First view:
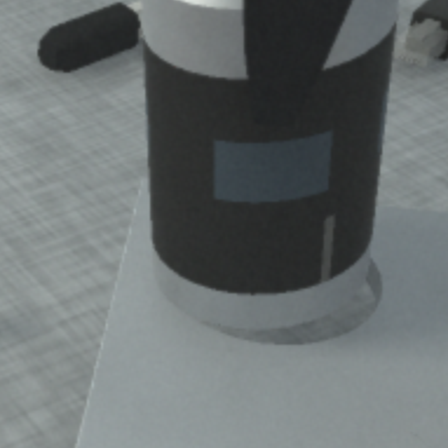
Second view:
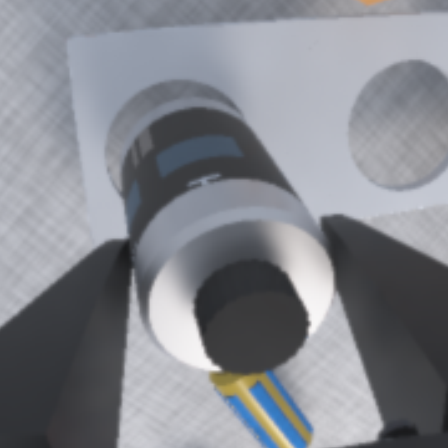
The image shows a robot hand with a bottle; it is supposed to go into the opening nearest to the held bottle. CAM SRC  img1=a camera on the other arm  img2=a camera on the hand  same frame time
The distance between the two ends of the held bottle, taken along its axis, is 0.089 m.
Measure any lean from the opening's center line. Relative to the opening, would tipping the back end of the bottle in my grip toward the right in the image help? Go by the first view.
Yes
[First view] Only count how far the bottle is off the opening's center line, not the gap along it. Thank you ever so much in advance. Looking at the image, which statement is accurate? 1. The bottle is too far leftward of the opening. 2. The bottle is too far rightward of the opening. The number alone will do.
1
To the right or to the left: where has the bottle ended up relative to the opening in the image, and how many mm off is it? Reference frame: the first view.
To the left, 2.5 mm
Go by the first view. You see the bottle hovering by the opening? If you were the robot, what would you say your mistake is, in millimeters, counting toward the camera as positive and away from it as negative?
+3.0 mm
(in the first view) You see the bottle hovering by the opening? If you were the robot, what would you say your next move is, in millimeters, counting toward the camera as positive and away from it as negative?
-3.0 mm
